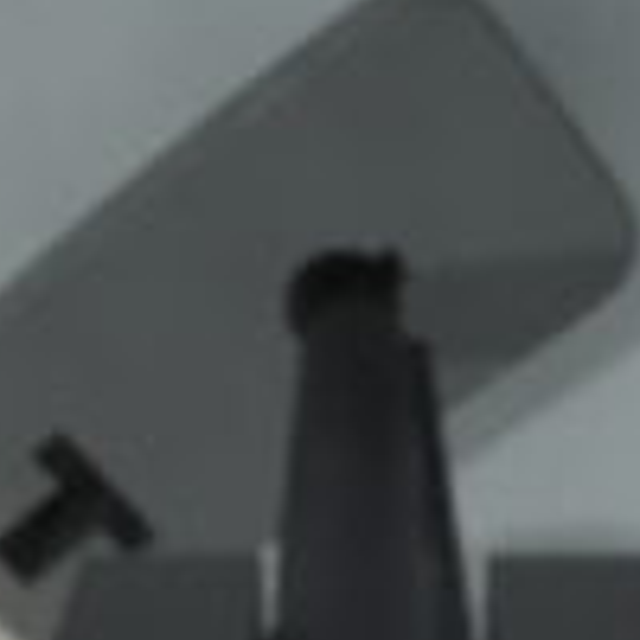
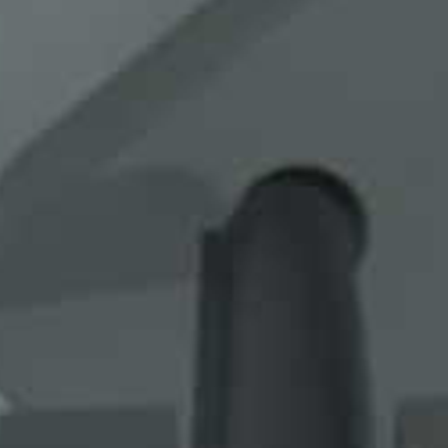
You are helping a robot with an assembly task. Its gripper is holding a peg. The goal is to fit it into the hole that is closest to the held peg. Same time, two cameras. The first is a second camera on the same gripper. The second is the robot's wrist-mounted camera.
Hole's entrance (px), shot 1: [343, 305]
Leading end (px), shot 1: [355, 351]
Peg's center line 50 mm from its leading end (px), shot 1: [355, 569]
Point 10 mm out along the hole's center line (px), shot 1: [340, 335]
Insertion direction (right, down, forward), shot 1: [-0.08, -0.51, 0.86]
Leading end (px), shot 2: [286, 243]
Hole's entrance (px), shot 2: [299, 232]
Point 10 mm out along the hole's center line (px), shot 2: [304, 265]
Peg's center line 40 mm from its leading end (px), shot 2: [297, 422]
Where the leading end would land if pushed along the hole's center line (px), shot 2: [283, 212]
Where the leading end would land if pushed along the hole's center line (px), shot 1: [356, 323]
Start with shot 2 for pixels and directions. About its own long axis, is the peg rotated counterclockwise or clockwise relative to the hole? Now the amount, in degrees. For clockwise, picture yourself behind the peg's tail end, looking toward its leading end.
Clockwise, 38°
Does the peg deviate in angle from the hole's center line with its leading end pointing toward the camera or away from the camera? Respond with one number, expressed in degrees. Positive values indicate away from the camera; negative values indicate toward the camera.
-1
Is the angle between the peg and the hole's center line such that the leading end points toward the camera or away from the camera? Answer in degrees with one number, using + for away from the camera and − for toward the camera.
-1
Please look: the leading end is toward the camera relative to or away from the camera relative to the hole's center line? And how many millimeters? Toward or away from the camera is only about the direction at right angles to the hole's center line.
Toward, 2.1 mm
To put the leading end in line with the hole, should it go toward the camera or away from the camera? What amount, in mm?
Away, 2.1 mm
